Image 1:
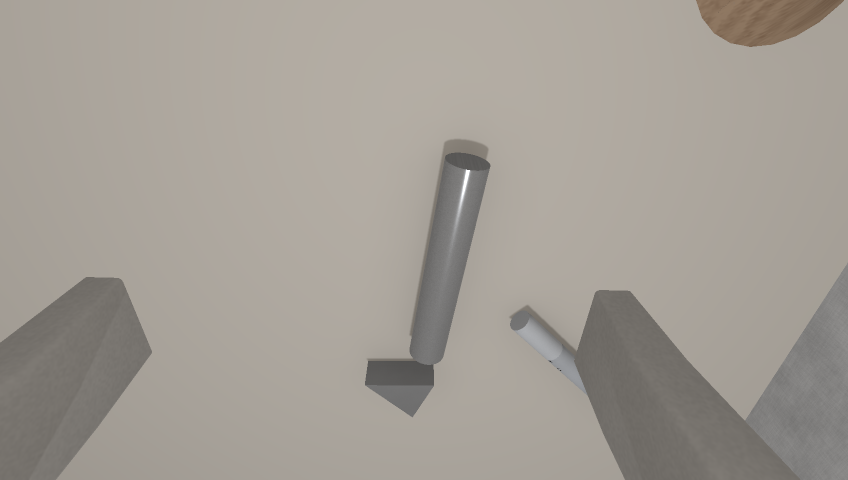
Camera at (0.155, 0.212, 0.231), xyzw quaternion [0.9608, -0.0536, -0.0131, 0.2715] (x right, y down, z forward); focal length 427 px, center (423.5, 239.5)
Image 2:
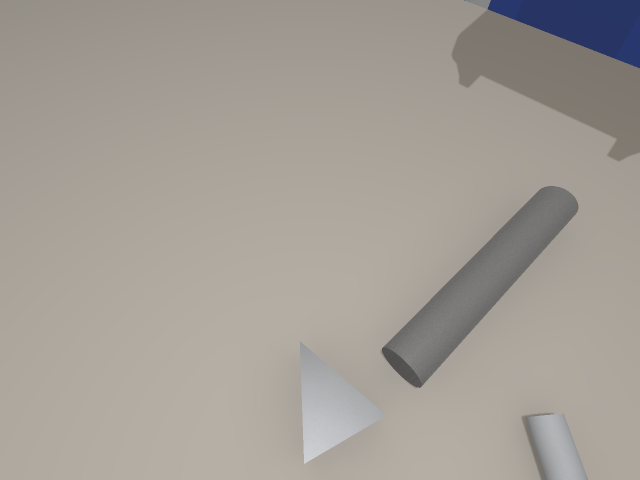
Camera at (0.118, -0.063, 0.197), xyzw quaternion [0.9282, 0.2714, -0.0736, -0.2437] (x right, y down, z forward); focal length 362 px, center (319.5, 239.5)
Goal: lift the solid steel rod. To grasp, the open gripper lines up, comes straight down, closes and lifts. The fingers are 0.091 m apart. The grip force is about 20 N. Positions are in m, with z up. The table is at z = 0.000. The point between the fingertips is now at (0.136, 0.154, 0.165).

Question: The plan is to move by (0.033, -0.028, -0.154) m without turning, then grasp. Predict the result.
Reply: It swings in the fingers, since they grip too far from its center of mass.

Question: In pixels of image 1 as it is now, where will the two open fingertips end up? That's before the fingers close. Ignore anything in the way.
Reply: (382, 157) and (550, 162)

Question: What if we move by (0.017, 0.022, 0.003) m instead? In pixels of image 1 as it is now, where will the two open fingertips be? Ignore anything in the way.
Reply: (167, 223) and (700, 238)

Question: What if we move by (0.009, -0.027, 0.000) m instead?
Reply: (228, 401) and (613, 408)
